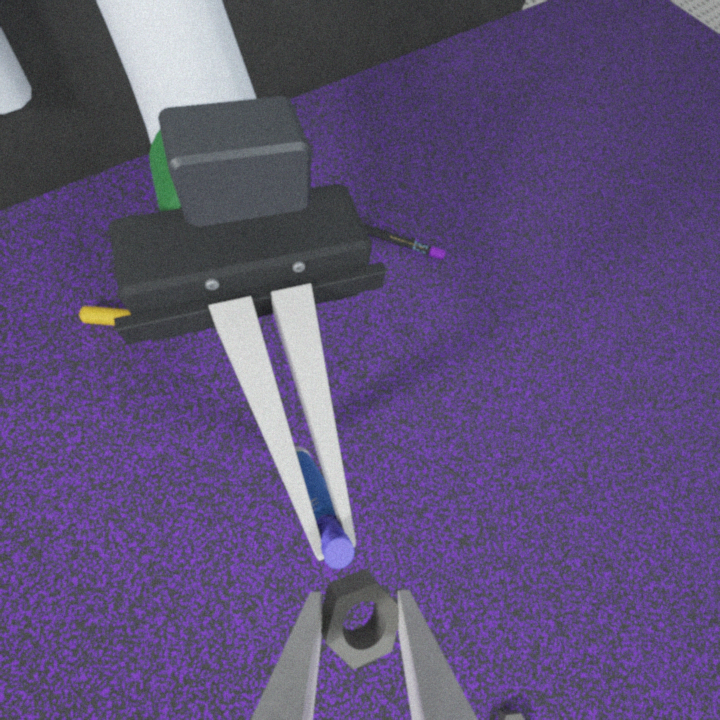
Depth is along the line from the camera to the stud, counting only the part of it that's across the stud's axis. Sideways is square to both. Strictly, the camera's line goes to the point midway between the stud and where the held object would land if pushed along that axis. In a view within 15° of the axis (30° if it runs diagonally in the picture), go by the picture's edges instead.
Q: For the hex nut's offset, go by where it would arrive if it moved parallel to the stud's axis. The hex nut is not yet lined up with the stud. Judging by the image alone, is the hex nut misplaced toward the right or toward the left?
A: Toward the left

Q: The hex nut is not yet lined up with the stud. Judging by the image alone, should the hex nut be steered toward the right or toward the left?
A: Toward the right

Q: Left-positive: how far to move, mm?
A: -2.1 mm

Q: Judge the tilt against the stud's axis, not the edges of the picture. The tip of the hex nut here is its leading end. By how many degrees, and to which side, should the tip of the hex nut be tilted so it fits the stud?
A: 4° to the right

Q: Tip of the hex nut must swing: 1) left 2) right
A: 2

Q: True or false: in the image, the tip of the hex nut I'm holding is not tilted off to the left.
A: False
